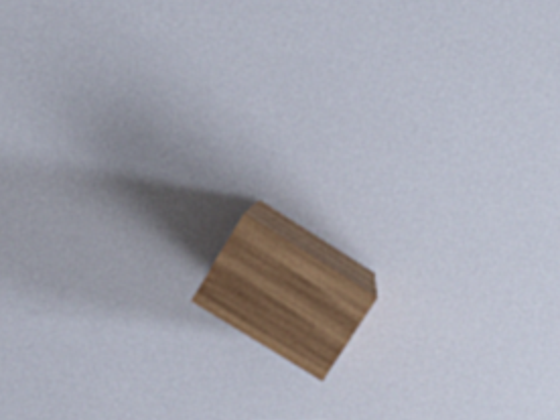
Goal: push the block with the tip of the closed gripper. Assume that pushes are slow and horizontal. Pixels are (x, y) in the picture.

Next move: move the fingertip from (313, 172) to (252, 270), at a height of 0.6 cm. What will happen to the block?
It slides, and turns counterclockwise by about 50° (seen from above).
